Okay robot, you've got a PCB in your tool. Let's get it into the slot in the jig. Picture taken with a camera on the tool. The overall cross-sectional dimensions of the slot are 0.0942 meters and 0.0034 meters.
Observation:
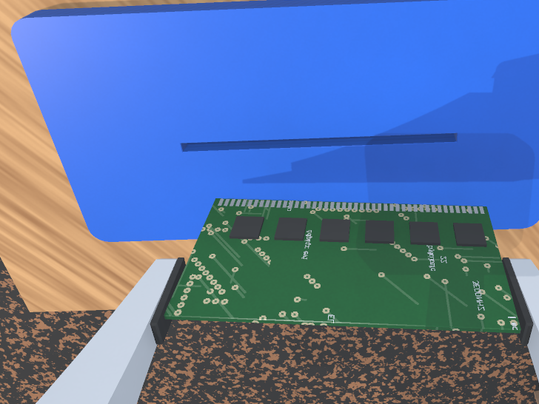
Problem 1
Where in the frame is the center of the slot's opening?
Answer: (318, 142)

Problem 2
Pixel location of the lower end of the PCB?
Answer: (349, 203)

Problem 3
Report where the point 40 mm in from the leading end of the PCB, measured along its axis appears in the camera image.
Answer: (341, 298)

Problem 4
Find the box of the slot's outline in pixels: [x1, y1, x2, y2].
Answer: [182, 133, 455, 151]

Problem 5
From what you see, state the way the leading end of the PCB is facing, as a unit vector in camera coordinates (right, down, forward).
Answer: [0.05, -0.52, 0.86]

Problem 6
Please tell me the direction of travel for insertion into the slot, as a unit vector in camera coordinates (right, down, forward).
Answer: [0.00, -0.50, 0.87]

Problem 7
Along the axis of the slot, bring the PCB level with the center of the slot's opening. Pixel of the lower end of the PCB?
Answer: (349, 185)

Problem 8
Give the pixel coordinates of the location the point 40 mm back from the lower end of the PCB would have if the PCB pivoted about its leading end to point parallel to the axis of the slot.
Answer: (348, 296)

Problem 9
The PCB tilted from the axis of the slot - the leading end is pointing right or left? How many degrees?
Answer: right, 2.6°

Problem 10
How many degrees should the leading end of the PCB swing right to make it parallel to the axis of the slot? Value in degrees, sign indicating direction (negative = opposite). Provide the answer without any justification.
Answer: -2.6

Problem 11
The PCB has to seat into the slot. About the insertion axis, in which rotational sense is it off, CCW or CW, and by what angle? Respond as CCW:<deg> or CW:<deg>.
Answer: CW:2.4

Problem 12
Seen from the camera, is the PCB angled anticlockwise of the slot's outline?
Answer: No

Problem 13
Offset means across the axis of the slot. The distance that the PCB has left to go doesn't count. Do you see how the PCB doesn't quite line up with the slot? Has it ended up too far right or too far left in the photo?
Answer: It's ended up too far right.

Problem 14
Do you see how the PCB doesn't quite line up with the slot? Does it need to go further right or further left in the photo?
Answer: It needs to go further left.

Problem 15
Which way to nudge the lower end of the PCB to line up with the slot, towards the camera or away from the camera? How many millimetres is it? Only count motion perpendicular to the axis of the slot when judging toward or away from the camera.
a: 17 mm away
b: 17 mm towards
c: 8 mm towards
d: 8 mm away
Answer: b

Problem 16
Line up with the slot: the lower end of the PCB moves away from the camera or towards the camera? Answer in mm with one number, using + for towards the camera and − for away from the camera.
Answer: 17

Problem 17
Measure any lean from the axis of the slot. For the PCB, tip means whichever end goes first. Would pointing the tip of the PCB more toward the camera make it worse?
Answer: Yes

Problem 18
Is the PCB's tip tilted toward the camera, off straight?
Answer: Yes.
